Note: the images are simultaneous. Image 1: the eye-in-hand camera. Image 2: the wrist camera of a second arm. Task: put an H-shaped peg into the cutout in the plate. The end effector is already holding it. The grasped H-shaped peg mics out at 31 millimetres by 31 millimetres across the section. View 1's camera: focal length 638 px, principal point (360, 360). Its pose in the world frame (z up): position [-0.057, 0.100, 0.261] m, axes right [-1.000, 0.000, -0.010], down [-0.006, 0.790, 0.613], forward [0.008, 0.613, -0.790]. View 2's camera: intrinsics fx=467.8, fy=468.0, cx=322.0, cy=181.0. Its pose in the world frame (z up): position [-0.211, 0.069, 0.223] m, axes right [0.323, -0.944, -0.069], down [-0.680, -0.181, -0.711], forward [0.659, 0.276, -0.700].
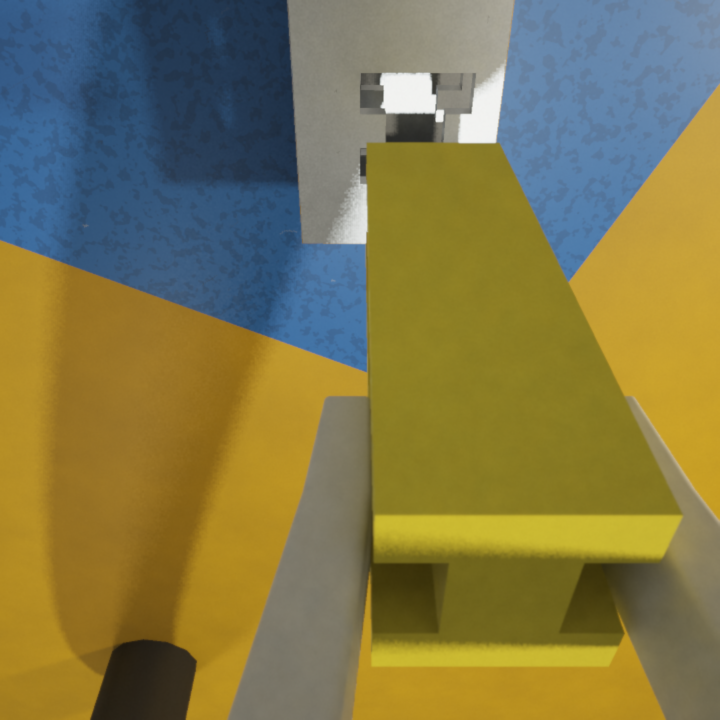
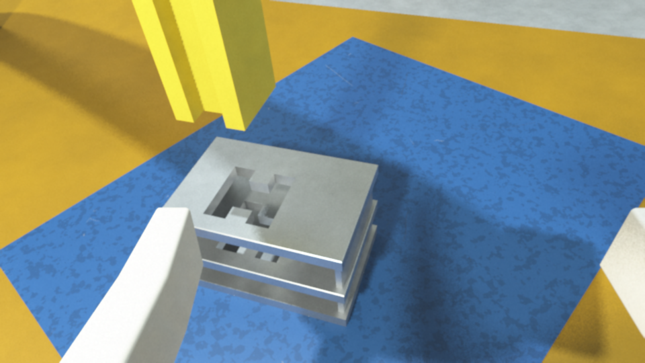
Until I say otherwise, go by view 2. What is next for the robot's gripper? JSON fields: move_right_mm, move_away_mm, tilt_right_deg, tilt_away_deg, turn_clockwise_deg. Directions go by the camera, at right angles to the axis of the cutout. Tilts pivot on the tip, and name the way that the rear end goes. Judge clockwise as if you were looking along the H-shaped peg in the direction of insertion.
{"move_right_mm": -0.3, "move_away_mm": 0.3, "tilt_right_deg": 1, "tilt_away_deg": 0, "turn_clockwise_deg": 0}

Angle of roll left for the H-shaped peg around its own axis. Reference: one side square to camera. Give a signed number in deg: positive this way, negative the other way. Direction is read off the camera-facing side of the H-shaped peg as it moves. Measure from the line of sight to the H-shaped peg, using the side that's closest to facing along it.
+36
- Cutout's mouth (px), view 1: (415, 131)
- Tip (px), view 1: (428, 204)
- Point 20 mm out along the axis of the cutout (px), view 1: (418, 154)
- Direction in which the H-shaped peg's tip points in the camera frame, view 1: [0.00, -0.62, 0.79]
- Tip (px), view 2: (227, 102)
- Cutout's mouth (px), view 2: (250, 195)
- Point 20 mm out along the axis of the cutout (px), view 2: (243, 166)
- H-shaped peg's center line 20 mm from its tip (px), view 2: (216, 59)
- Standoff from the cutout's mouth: 56.2 mm
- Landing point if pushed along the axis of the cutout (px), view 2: (251, 195)
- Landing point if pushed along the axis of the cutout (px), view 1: (415, 130)

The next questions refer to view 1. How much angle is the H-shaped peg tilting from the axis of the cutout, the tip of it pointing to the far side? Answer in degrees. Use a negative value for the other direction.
0

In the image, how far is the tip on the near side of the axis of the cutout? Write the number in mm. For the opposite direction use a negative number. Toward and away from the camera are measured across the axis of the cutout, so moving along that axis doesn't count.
+0.4
